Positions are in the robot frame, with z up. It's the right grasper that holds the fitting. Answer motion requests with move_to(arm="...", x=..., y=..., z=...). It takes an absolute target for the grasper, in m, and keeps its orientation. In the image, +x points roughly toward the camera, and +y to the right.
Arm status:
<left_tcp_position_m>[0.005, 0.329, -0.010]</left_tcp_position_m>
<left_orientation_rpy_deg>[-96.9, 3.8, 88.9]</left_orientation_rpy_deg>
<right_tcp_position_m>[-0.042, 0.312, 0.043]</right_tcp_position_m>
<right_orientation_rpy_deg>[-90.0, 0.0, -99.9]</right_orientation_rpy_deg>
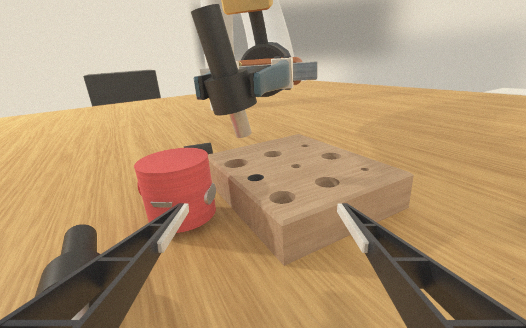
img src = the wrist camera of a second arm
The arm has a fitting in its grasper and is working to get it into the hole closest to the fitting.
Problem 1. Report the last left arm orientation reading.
[-96.9, 3.8, 88.9]
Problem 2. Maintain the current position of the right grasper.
move_to(arm="right", x=-0.042, y=0.312, z=0.043)
